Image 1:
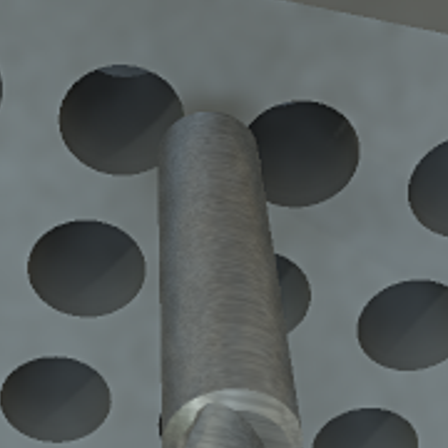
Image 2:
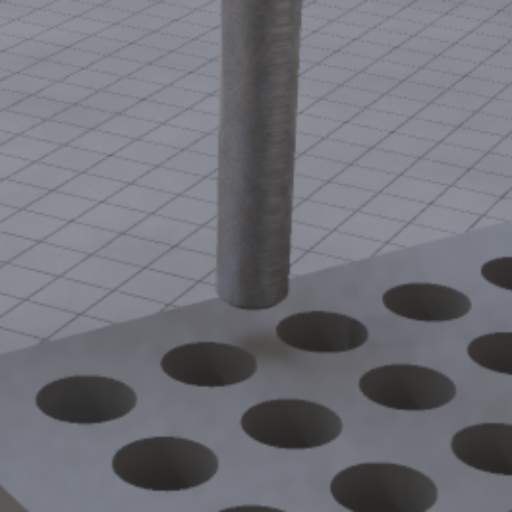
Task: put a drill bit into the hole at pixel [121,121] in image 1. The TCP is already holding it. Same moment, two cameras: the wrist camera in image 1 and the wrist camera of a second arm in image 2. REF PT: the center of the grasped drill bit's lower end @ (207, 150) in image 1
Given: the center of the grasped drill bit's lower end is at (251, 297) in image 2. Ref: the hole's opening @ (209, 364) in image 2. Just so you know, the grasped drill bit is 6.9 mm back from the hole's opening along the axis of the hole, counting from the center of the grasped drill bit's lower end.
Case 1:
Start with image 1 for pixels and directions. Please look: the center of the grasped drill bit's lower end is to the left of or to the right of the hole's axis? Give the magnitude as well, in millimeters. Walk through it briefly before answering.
Leading end at (207, 150), hole at (121, 121)
Gap along the axis ≈ 6.9 mm
Pushed straight in, it lands at (204, 117)
Its miss has a component of 82.8 px right
Scale that way ≈ 9.61 px/mm
Offset = 82.8 / 9.61 = 8.6 mm
Answer: Right, 8.6 mm
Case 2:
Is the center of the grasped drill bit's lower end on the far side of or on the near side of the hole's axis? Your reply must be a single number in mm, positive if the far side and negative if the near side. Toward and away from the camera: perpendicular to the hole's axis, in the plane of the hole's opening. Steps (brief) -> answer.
Image 1: leading end at (207, 150), hole at (121, 121)
Image 2: leading end at (251, 297), hole at (209, 364)
Let g be the gap along the axis, d the offset away from image 1's camera, and s the offset to the right in image 1
s ≈ 8.6 mm
In image 1 it looks 2.6 mm out along the axis: 0.48 g + 0.88 d - 0.06 s = 2.6
In image 2 it looks 9.2 mm out along the axis: 0.89 g - 0.31 d + 0.34 s = 9.2
Solving: g = 7.0 mm, d = -0.3 mm
Answer: -0.3
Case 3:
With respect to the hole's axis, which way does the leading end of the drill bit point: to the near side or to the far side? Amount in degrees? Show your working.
Leading end at (207, 150)
30 mm back along its center line: (223, 340)
If it were straight, that would be at (223, 340)
The difference has a component of 0.0 px to the far side
At about 10.14 px/mm, that's 0.0 / 10.14 = 0.0 mm
Its tail end leans asin(0.0 / 30) = 0° that way
Answer: 0 degrees
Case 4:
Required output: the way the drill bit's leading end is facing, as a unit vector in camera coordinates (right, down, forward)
[-0.04, -0.48, 0.88]
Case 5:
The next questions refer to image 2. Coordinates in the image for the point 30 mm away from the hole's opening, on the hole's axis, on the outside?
(213, 150)
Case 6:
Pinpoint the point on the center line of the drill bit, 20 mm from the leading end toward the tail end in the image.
(256, 156)
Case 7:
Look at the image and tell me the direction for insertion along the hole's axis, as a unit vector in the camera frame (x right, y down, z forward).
[-0.05, 0.82, 0.56]
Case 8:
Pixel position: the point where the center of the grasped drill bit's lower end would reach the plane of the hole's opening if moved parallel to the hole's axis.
(250, 343)
